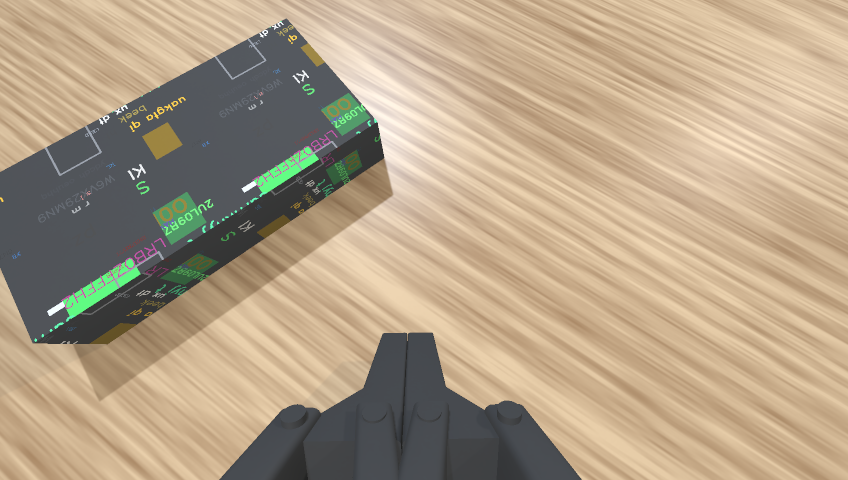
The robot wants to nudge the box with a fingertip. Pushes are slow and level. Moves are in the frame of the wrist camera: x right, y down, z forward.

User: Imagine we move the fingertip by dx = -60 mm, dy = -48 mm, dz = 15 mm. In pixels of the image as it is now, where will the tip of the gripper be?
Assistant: [229, 197]

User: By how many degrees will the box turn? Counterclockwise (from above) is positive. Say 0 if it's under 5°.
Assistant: 0
